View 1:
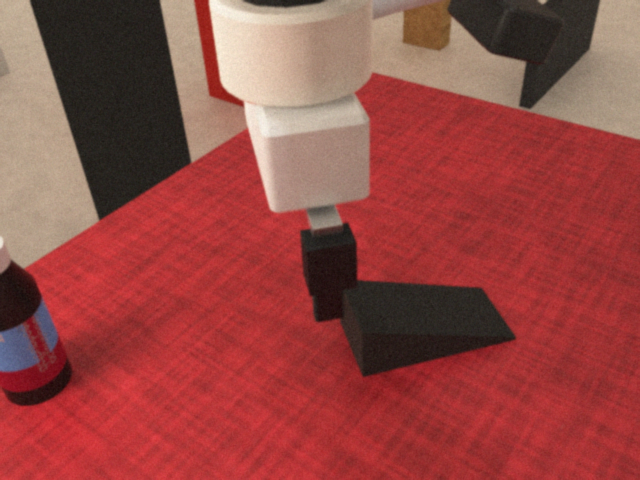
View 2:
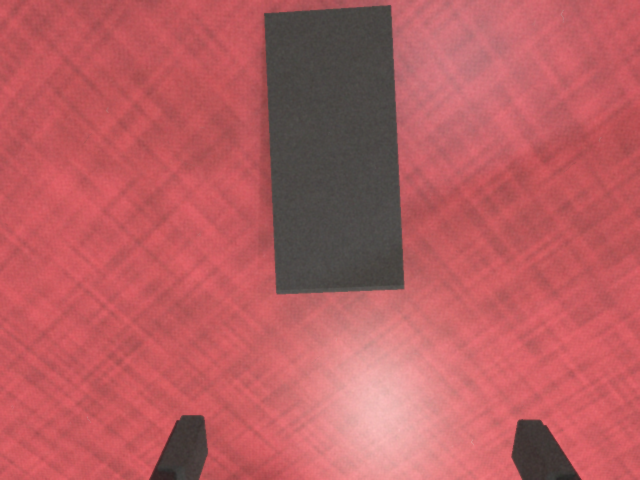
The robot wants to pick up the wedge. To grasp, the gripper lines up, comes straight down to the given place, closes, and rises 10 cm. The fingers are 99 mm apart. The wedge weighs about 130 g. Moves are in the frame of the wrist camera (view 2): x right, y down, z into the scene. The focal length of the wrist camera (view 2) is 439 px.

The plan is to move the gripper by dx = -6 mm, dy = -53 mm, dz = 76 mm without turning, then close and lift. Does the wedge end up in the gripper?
Yes
